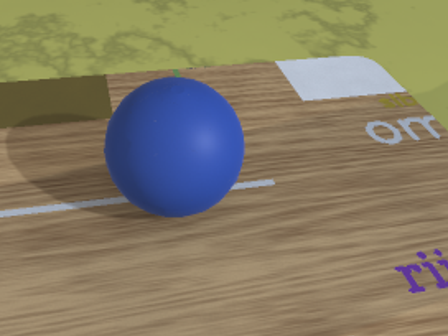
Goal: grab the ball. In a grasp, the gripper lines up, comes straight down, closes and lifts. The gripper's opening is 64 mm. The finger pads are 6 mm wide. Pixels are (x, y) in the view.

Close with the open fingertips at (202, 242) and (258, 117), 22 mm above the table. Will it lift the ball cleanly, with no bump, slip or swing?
No
